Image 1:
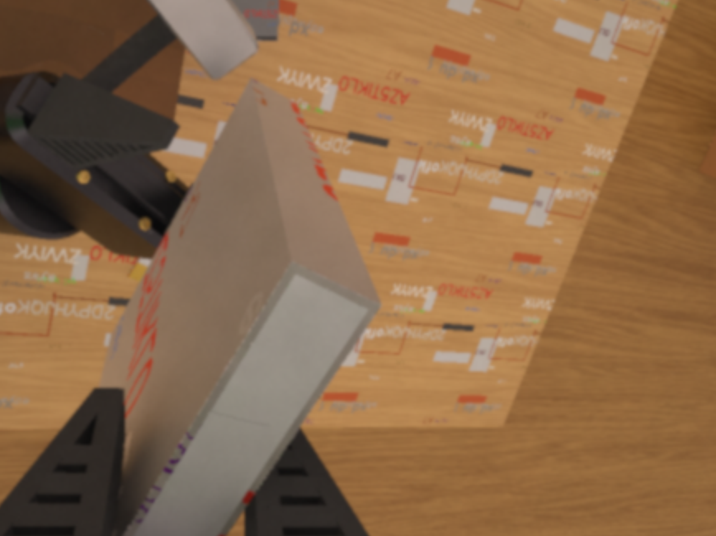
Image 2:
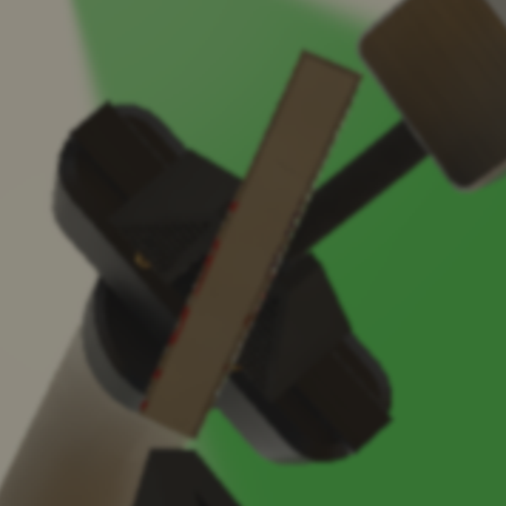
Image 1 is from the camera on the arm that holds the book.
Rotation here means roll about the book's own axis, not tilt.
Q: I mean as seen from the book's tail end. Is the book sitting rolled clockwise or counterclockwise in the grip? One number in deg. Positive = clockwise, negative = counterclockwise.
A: +24
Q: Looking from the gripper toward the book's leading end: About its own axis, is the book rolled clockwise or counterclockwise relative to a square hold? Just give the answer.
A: clockwise
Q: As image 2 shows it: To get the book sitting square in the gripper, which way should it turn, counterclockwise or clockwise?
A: clockwise
